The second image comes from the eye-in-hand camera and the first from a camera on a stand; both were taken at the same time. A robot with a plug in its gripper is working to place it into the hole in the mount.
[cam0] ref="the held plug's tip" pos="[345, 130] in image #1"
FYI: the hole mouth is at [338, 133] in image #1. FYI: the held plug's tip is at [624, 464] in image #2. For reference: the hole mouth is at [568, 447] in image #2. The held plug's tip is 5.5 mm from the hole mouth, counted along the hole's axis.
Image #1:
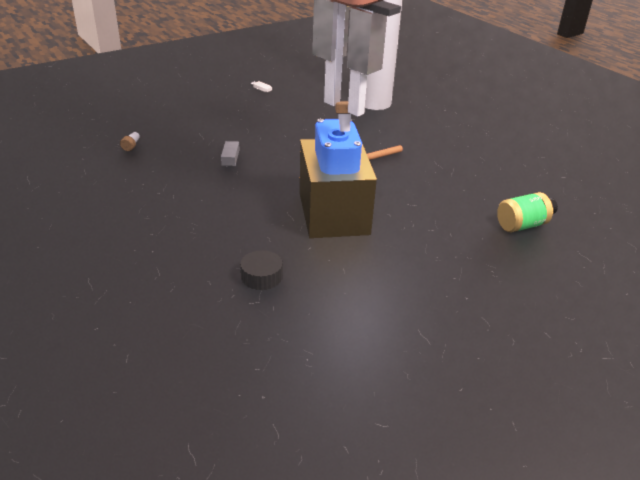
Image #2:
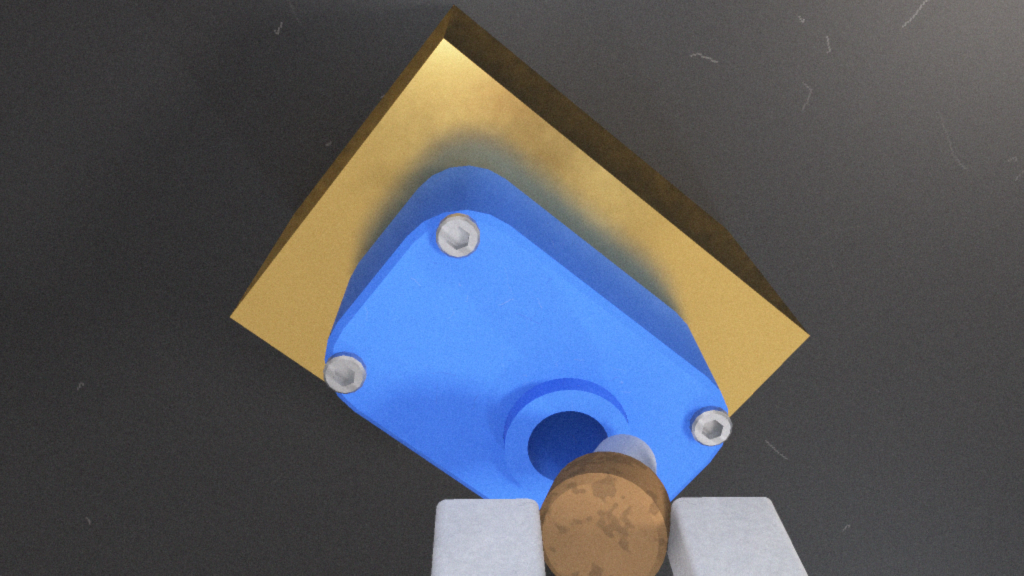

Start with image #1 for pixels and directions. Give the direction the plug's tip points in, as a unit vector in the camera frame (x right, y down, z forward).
[0.03, 0.95, 0.32]
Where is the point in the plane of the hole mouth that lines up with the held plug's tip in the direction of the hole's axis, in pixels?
[344, 135]
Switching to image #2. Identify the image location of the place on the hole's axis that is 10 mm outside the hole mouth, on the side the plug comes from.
[574, 482]
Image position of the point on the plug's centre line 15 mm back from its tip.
[611, 503]
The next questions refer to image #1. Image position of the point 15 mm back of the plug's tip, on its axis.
[344, 114]
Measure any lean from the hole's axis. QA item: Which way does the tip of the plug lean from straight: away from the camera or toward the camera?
The tip leans 17° toward the camera.
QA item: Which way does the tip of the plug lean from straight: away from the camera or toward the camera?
The tip leans 17° toward the camera.
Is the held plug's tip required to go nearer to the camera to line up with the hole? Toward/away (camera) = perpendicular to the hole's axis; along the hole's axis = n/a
No
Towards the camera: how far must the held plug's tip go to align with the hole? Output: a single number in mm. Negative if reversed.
-5.0
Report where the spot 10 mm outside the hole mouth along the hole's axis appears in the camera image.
[338, 123]
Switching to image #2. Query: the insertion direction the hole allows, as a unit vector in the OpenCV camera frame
[-0.03, -0.35, 0.93]
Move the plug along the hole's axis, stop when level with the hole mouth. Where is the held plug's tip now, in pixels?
[619, 446]
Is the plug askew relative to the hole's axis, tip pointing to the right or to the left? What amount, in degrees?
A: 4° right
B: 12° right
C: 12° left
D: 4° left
B
